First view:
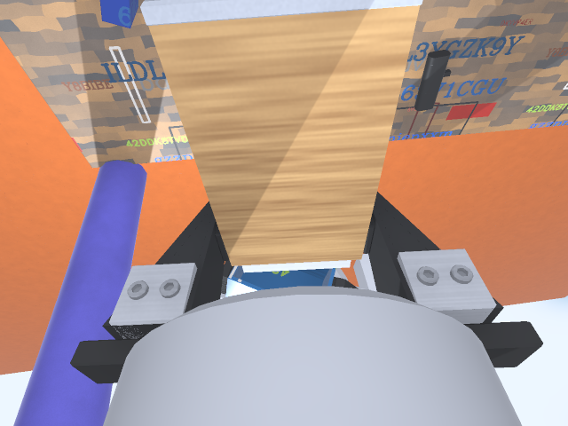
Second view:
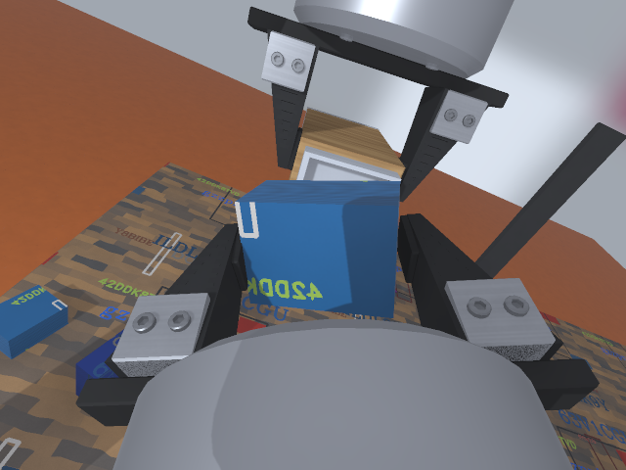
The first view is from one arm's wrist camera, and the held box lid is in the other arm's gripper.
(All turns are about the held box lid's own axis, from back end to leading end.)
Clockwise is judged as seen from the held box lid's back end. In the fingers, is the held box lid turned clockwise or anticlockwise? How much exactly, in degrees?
0°
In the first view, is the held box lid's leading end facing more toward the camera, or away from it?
toward
